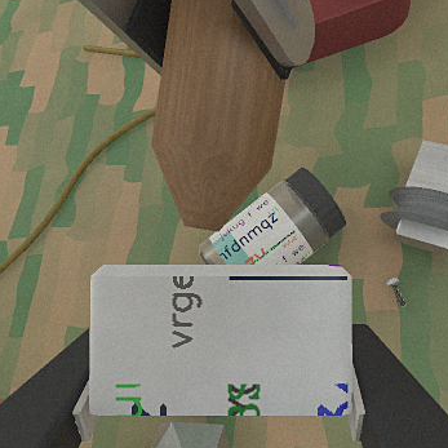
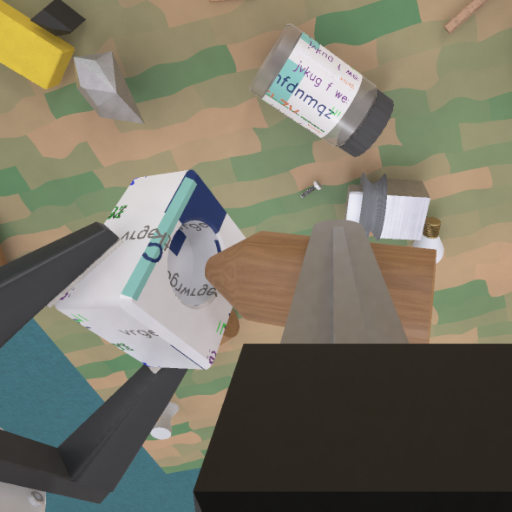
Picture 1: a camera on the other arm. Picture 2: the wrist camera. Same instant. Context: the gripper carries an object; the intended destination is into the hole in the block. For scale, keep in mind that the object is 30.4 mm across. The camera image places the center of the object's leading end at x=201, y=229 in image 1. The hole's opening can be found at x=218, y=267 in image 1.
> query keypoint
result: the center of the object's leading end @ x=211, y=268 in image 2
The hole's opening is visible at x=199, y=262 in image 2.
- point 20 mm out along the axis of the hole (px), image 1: x=218, y=194
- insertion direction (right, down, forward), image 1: [0.00, 1.00, -0.03]
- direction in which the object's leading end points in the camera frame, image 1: [-0.16, 0.99, 0.06]
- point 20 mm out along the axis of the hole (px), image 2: x=245, y=259
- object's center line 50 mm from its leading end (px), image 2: x=348, y=287
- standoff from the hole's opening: 10 mm
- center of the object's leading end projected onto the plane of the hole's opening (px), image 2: x=189, y=269
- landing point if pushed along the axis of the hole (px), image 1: x=201, y=267
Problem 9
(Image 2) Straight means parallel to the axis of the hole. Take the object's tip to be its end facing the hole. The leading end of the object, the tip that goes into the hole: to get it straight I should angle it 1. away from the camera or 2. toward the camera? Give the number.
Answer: 1
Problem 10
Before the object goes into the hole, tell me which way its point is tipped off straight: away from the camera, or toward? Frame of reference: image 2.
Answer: Toward
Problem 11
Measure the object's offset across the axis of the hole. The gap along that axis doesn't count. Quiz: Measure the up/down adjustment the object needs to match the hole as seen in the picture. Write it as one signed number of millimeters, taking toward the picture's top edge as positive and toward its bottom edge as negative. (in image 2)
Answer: +2 mm
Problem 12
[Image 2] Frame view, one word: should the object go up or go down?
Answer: up
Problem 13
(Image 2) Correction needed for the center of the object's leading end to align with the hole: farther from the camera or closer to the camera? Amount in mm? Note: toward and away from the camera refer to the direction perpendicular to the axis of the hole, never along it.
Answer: farther, 6 mm
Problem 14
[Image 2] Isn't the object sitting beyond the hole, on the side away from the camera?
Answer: No
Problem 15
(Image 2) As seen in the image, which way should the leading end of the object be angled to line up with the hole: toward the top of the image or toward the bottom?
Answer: bottom
